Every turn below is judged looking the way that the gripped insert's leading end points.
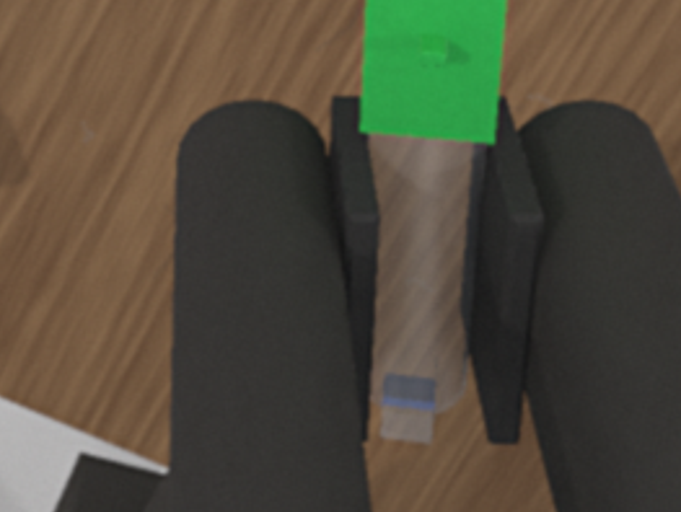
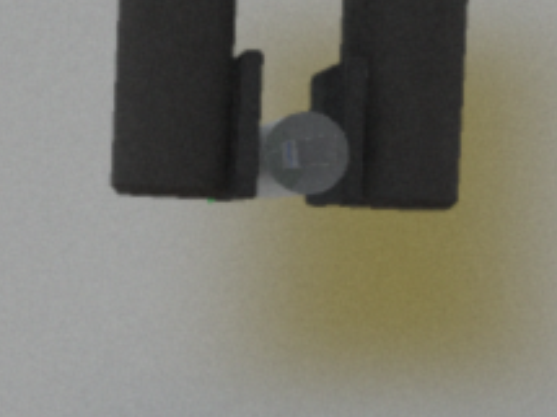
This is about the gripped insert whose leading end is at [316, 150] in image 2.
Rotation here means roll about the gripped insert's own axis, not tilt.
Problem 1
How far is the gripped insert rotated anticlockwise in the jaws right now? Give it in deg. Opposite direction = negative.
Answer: -8.6
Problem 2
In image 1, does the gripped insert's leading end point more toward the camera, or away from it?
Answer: Away
